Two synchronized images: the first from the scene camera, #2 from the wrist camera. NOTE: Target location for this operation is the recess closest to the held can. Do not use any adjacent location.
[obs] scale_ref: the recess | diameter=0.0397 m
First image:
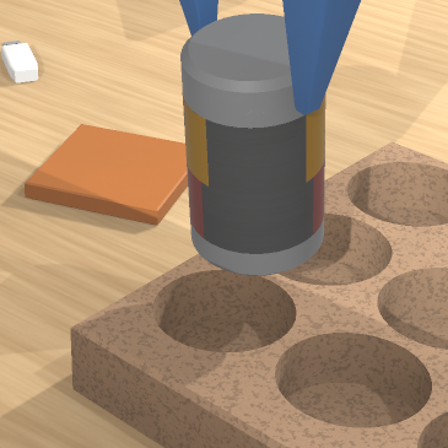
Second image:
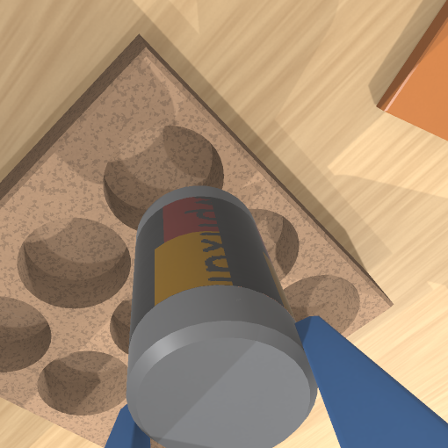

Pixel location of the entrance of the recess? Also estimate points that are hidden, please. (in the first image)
(224, 309)
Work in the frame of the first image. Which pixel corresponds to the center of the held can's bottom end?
(257, 237)
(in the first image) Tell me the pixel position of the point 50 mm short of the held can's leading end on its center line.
(253, 85)
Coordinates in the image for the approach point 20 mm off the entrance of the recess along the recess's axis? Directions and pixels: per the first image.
(225, 248)
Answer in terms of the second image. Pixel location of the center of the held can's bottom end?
(195, 237)
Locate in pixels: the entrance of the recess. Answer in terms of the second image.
(164, 183)
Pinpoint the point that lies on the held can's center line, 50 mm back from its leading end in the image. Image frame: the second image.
(215, 358)
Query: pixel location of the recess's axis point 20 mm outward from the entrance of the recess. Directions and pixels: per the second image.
(173, 214)
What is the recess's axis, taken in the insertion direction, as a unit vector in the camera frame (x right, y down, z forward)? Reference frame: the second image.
[-0.11, -0.50, 0.86]
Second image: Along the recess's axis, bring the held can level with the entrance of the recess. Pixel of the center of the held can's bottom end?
(185, 206)
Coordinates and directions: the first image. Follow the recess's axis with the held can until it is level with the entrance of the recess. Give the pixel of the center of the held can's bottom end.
(255, 294)
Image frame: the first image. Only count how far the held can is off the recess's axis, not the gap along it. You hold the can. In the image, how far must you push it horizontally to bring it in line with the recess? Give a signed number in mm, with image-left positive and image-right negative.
+8 mm
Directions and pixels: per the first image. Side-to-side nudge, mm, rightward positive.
-8 mm
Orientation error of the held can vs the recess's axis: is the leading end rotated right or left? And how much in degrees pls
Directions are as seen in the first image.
right, 3°
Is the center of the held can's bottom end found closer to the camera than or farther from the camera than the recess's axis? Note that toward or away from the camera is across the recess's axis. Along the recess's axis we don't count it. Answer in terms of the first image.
farther
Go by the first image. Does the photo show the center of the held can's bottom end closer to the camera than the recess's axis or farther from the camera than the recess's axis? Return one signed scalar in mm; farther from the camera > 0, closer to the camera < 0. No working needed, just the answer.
8
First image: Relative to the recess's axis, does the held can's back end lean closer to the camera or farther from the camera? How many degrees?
closer, 7°
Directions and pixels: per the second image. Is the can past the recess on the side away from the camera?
Yes
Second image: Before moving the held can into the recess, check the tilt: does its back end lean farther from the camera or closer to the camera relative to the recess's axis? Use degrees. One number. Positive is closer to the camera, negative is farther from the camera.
5
